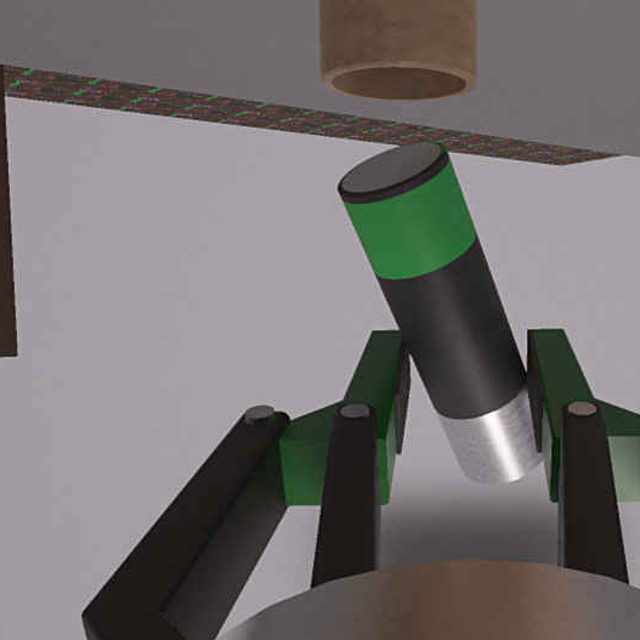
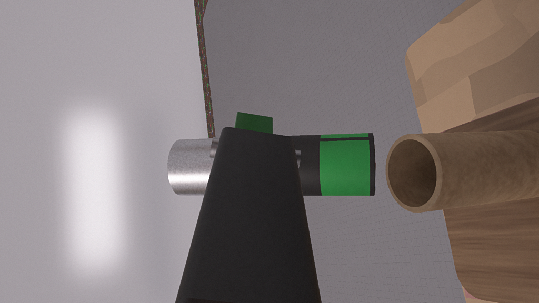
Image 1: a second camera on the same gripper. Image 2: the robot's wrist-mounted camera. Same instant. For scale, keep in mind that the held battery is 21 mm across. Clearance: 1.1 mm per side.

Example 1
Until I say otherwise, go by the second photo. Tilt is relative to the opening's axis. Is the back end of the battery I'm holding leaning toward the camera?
No.

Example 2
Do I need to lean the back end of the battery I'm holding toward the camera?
Yes.

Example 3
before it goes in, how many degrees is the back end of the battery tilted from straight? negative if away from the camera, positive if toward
-34°

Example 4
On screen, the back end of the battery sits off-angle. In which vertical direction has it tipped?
Up

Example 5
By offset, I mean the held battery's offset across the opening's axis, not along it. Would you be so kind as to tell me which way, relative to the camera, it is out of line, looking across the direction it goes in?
Away from the camera

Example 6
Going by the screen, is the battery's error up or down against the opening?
The error is up on the screen.
